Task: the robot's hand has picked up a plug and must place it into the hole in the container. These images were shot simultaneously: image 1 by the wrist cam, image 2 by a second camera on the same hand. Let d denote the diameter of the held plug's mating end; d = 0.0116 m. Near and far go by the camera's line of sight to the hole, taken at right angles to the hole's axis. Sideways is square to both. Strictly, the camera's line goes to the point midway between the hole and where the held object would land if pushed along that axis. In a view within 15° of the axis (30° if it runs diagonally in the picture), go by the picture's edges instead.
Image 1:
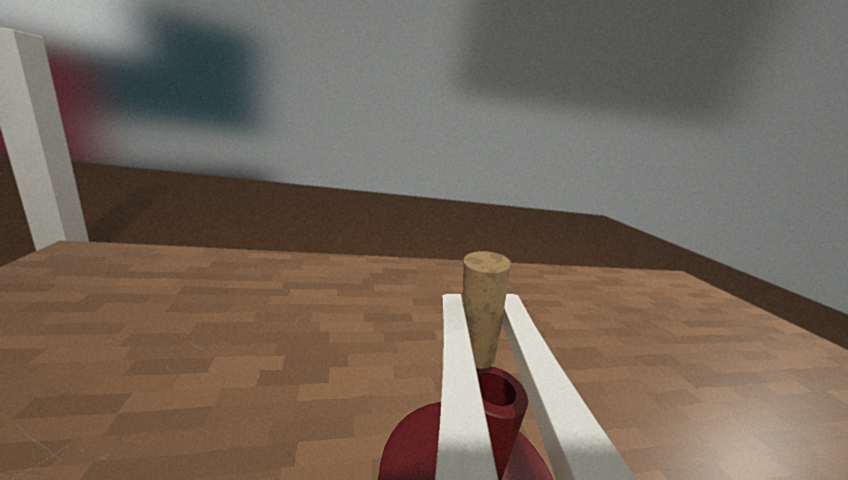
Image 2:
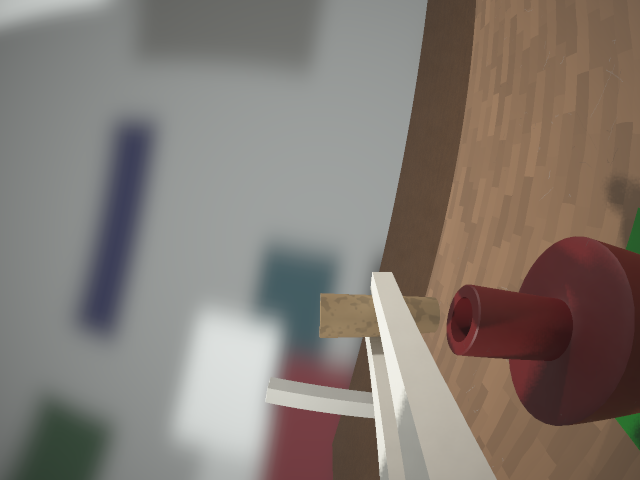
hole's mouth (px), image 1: [495, 388]
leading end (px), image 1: [478, 355]
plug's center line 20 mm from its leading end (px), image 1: [483, 300]
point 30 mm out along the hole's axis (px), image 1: [522, 298]
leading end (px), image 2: [433, 314]
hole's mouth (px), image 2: [461, 319]
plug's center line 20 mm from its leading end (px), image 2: [364, 315]
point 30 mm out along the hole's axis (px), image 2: [351, 303]
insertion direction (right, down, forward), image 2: [0.98, 0.18, 0.02]
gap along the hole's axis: 4.5 mm
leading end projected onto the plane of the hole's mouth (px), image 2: [447, 316]
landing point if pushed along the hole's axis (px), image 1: [475, 367]
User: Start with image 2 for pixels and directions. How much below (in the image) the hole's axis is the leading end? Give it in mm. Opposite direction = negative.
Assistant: -0.3
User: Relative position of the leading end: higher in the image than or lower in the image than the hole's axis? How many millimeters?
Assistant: 0.3 mm higher
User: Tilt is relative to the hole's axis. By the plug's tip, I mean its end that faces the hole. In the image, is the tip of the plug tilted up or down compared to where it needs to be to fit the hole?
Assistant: up
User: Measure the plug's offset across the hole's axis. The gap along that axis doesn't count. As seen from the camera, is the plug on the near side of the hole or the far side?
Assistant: far
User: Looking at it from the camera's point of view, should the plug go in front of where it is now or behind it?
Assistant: front
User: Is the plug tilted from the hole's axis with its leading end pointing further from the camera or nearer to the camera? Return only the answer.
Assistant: nearer
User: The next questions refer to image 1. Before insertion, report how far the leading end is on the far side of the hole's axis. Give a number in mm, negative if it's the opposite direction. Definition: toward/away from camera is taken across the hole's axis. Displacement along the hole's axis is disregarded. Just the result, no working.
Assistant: 5.4
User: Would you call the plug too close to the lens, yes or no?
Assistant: No
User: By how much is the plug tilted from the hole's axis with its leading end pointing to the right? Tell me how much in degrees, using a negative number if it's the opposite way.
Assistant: 7.0
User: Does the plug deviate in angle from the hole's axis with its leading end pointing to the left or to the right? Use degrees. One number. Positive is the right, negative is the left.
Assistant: 7.0
